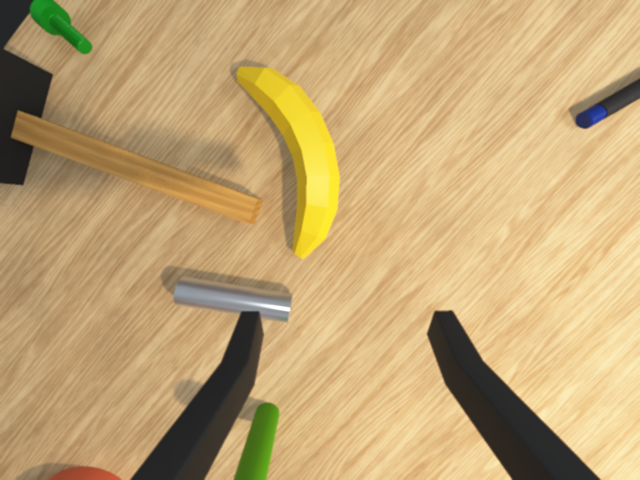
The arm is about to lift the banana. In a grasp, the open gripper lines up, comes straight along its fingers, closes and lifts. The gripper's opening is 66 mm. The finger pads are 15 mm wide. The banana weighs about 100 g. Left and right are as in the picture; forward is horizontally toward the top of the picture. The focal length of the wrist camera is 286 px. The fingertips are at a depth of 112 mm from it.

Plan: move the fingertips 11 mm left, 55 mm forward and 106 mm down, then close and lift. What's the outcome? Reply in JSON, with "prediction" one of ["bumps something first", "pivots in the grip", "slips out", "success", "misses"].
{"prediction": "misses"}
